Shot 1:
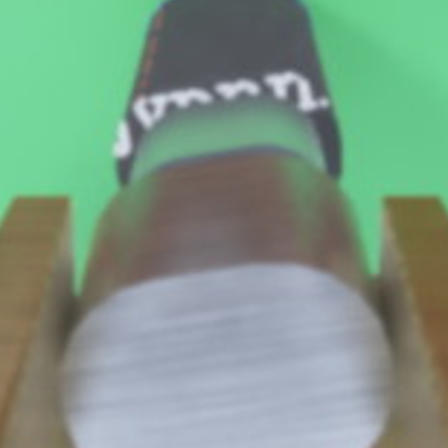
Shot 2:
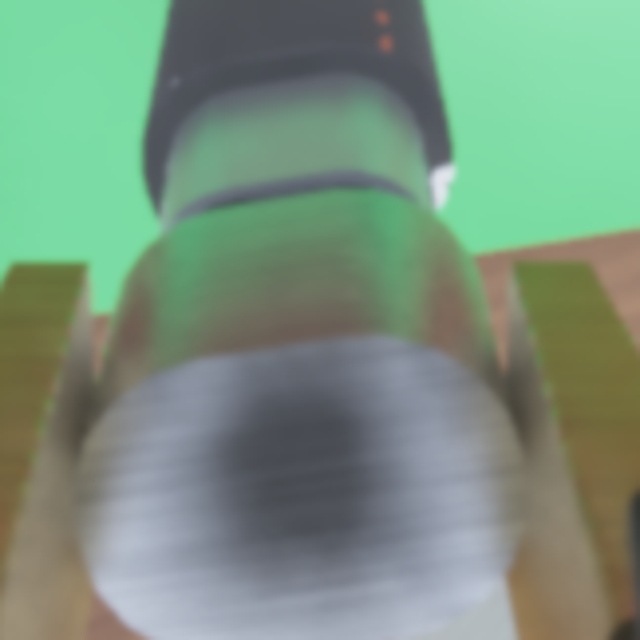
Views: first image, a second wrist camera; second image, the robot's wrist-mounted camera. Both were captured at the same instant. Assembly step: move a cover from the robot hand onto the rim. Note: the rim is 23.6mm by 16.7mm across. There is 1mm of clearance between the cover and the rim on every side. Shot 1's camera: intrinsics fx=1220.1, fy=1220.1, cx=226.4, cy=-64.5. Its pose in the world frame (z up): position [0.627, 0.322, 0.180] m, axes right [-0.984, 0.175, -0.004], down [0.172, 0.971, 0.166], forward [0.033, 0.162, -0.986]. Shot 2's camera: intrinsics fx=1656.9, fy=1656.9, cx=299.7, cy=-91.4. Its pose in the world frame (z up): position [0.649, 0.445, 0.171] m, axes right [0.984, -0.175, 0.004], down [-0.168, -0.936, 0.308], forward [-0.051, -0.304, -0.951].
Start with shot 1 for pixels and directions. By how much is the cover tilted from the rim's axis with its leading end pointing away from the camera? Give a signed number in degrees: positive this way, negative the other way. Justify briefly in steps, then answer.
If it were straight, the cover would be seen about 24° from end-on
It's seen about 28° from end-on
Its tail end leans 28 - 24 = 4° away from the camera, so its leading end points toward the camera
So: -4
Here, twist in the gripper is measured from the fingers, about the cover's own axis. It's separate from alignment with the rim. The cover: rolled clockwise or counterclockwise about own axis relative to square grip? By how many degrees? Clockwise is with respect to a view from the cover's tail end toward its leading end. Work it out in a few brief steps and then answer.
Across its leading end, its midline runs from (91, 277) to (363, 233)
Square in the fingers, that would run from (89, 255) to (364, 255)
So it's rolled about 10° counterclockwise
So: 10° counterclockwise
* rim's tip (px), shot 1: (228, 220)
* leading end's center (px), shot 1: (226, 255)
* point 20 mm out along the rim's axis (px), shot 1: (228, 303)
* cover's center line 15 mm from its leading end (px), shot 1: (226, 335)
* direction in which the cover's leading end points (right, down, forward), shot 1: [0.00, -0.24, 0.97]
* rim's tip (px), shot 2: (297, 269)
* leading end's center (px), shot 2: (300, 329)
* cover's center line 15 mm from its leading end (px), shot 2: (300, 435)
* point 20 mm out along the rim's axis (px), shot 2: (298, 413)
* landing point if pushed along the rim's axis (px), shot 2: (299, 268)
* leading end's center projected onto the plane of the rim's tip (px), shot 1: (227, 221)
